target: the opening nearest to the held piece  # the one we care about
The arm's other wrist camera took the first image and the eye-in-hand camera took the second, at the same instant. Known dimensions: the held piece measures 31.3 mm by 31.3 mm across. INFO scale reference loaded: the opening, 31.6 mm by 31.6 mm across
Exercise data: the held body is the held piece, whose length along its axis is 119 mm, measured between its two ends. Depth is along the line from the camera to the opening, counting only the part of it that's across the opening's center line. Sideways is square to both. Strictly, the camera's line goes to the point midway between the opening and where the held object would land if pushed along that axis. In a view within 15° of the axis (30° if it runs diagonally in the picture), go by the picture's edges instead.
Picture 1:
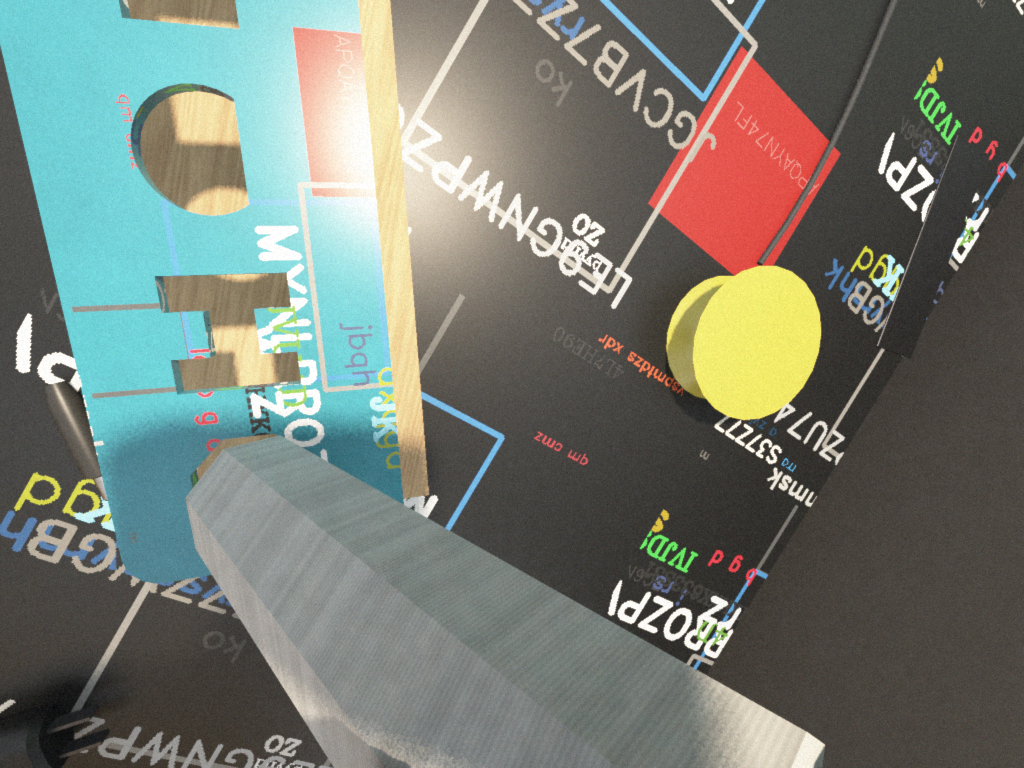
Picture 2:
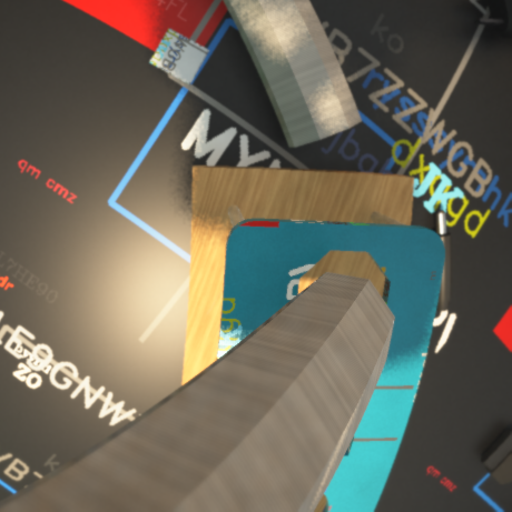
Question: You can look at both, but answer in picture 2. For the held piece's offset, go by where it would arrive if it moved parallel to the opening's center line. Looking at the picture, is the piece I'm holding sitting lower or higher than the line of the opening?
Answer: lower

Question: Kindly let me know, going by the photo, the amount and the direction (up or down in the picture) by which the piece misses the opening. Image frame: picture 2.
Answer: Down, 3.4 mm

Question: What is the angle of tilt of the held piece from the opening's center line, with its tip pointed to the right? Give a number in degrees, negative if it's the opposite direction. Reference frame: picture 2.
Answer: 29
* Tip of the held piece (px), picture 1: [262, 500]
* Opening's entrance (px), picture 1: [257, 489]
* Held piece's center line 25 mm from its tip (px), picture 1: [301, 534]
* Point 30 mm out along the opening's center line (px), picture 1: [227, 543]
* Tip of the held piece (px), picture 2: [340, 328]
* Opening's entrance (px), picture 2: [343, 300]
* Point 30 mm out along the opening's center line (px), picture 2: [371, 337]
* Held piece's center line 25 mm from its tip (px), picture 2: [316, 361]
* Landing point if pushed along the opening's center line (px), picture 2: [327, 309]
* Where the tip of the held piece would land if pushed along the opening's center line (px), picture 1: [275, 476]

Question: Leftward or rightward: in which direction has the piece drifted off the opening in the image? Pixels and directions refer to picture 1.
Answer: Rightward
